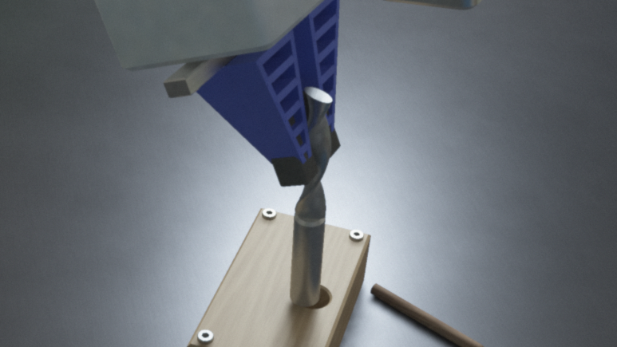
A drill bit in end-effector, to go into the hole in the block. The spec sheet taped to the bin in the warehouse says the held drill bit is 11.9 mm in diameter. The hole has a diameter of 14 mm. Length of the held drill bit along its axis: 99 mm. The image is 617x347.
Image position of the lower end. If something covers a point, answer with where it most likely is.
(304, 297)
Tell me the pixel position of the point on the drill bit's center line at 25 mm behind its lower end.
(307, 252)
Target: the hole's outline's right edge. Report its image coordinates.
(330, 298)
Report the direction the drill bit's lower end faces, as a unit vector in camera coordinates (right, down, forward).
[-0.03, 0.78, 0.62]
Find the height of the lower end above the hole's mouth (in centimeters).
0.2
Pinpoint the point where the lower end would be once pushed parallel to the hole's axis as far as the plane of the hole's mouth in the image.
(304, 301)
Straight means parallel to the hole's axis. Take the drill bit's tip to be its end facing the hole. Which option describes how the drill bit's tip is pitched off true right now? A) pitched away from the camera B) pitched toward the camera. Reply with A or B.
A
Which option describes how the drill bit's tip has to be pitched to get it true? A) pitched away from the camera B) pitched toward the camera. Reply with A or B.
B
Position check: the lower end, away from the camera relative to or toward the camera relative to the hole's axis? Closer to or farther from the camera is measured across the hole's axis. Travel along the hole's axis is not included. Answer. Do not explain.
toward
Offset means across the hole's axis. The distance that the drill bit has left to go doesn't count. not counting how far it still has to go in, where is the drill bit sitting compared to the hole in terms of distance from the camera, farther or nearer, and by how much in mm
nearer, 4 mm
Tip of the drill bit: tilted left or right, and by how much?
Right by 2°
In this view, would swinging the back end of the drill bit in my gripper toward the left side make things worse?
Yes
